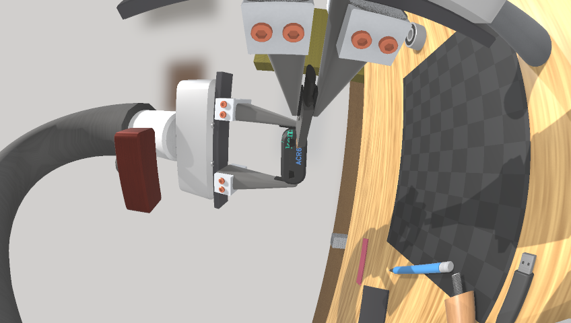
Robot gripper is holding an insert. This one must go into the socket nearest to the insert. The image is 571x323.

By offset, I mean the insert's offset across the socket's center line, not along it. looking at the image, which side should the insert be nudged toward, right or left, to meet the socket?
left
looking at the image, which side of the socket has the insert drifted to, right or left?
right
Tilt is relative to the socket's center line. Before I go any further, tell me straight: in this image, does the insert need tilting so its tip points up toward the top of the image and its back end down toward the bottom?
Yes
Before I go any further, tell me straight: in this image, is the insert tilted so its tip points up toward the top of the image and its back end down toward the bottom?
No
